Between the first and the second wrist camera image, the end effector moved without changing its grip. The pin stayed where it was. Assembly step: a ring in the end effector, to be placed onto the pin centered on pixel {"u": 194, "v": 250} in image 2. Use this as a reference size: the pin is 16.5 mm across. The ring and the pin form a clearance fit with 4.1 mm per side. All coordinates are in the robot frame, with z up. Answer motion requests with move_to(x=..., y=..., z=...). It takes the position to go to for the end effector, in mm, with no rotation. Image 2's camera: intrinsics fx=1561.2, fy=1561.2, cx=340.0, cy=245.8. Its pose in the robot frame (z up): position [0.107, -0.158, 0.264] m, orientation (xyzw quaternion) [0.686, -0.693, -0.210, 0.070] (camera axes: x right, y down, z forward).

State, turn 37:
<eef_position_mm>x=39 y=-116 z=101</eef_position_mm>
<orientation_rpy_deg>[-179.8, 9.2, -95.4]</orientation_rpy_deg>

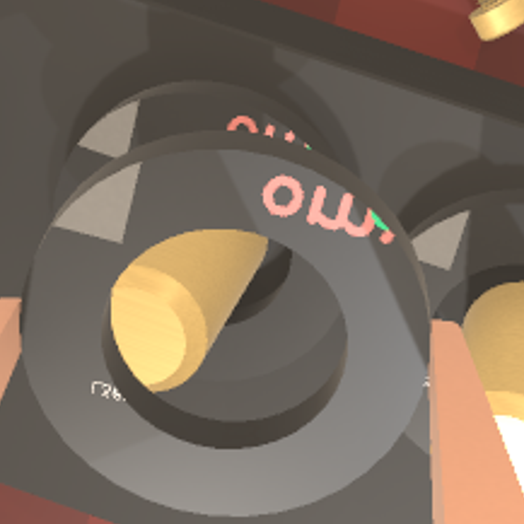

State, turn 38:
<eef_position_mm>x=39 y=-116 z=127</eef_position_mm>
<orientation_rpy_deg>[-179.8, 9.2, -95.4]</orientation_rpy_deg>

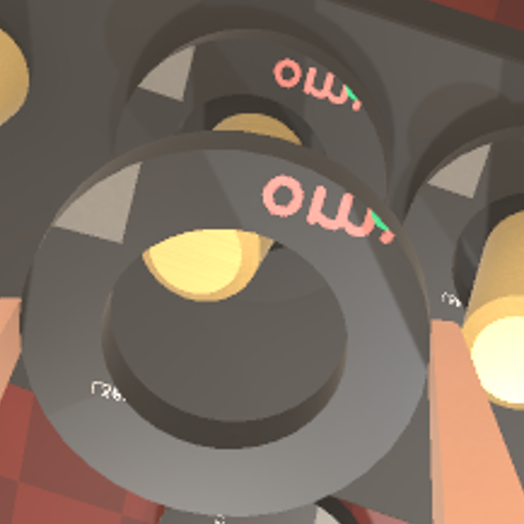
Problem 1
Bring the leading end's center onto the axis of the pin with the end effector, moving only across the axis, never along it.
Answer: move_to(x=29, y=-100, z=127)

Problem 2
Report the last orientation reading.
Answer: [-179.8, 9.2, -95.4]
